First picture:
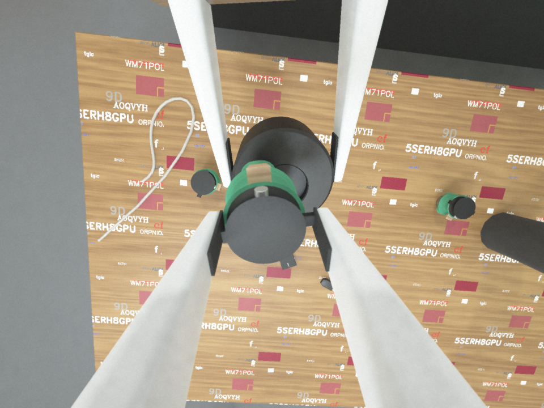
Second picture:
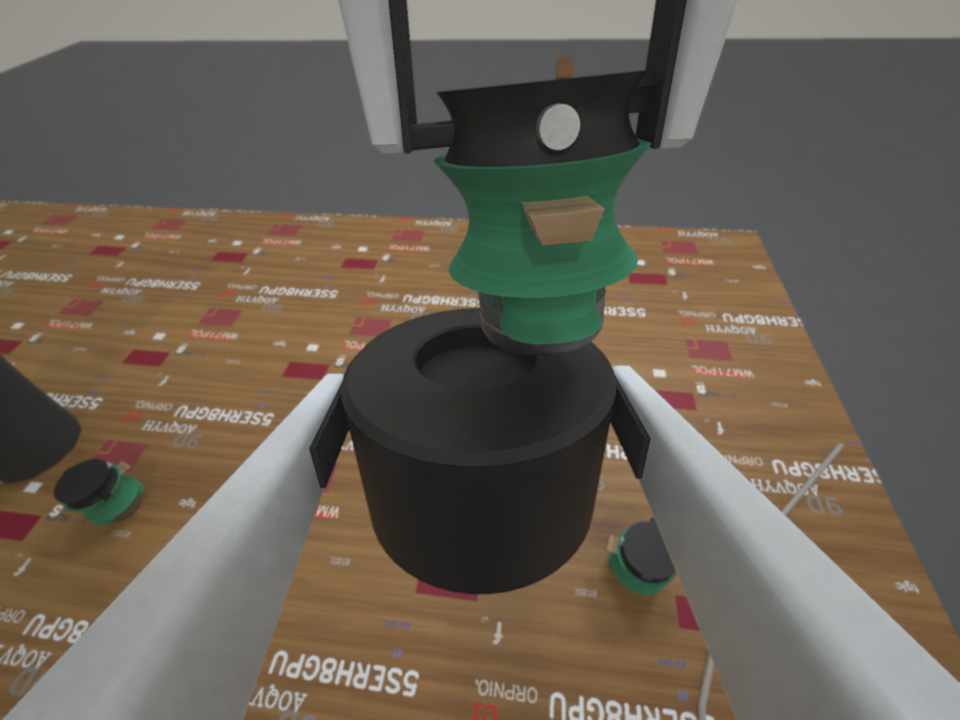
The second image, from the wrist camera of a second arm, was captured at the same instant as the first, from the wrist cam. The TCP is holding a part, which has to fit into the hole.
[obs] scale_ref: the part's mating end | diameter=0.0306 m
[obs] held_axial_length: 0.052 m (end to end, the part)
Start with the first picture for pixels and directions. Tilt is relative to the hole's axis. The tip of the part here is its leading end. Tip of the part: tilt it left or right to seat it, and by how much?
Right by 4°

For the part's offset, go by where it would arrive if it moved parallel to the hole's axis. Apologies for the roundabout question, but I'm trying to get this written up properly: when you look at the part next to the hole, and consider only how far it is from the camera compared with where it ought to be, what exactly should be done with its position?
Move it farther from the camera

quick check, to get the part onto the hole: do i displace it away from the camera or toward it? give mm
away from the camera, 5.7 mm

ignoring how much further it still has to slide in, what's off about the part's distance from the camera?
it's too close

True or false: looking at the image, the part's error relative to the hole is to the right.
False
